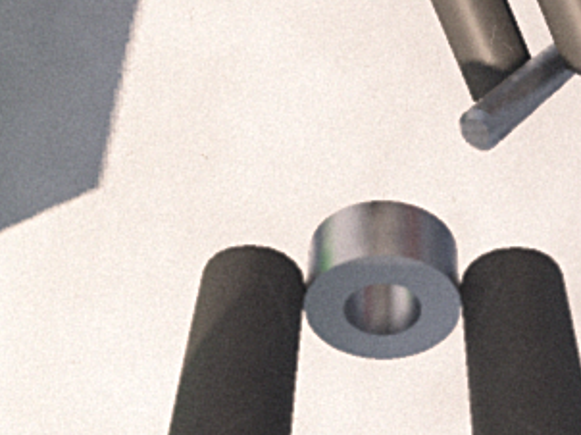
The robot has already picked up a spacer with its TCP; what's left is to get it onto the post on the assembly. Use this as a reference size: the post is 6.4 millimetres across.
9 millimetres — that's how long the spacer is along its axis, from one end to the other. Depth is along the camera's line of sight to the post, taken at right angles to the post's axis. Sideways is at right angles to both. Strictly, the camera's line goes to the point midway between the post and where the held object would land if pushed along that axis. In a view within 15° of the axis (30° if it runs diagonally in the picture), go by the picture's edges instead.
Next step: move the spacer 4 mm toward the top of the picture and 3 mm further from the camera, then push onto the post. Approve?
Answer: No. Tilt the spacer's back end 31° toward the top of the picture and 13° further from the camera, pivoting on its leading end. Then make that move, and push it straight on.
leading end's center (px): [383, 253]
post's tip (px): [475, 133]
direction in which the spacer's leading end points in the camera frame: [0.00, -0.71, 0.70]
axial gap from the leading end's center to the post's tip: 31 mm
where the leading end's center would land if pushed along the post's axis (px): [506, 141]
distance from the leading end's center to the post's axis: 5 mm
